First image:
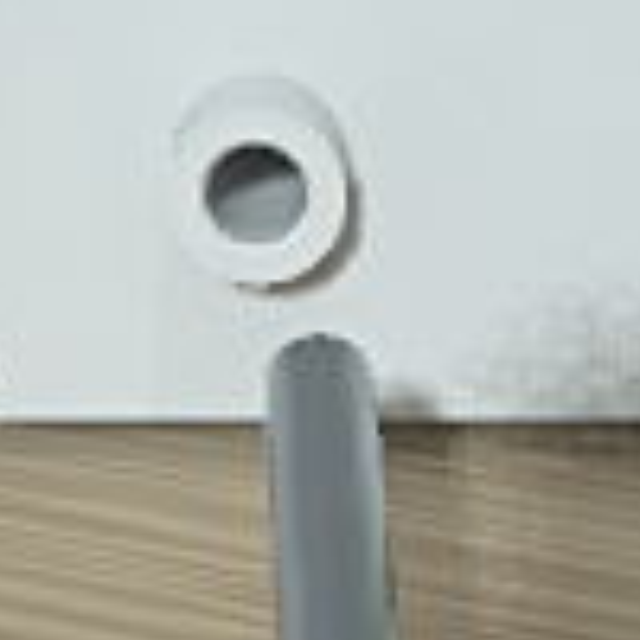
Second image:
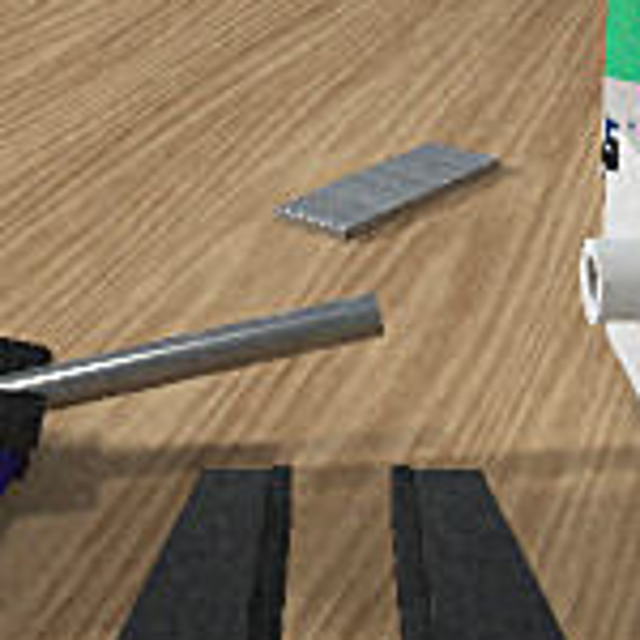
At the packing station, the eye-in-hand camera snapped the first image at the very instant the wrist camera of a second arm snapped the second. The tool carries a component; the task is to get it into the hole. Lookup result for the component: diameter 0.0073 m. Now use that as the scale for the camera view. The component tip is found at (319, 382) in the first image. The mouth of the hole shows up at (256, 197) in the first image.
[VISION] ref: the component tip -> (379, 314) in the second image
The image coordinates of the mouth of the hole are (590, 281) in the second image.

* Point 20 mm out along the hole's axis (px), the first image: (246, 283)
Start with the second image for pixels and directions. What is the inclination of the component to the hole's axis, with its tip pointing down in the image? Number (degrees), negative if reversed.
-9
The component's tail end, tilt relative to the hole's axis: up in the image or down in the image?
Down
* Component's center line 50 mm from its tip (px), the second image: (71, 383)
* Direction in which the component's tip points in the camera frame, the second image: [0.98, -0.22, 0.02]
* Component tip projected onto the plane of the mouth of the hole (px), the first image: (325, 216)
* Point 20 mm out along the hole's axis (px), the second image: (470, 286)
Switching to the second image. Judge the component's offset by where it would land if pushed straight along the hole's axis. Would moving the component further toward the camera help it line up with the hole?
No
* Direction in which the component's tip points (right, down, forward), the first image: [-0.05, -0.63, 0.77]
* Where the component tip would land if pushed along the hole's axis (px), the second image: (597, 303)
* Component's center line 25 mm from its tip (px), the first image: (334, 594)
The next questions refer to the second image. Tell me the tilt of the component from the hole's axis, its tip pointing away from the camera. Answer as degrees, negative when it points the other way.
-1
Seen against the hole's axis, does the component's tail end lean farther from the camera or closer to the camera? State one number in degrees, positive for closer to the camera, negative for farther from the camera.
-1
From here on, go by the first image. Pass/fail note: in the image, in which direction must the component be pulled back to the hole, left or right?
Left
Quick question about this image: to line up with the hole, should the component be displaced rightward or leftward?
It should be displaced leftward.
